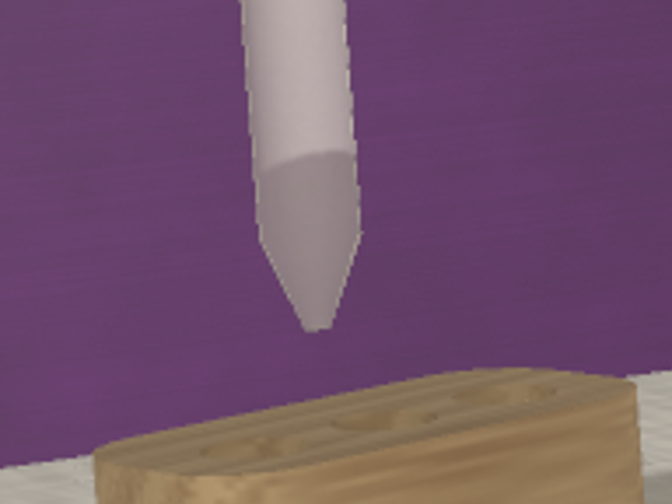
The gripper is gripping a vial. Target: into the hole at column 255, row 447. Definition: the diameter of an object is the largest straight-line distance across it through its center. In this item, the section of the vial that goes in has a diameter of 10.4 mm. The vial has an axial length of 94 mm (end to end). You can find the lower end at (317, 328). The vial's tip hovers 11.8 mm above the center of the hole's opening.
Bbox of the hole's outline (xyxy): [199, 437, 311, 459]
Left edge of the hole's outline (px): (199, 452)
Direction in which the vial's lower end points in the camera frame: [0.08, 1.00, 0.05]
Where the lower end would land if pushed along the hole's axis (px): (326, 443)
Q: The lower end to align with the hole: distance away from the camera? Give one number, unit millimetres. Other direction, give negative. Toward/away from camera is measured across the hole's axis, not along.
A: 0
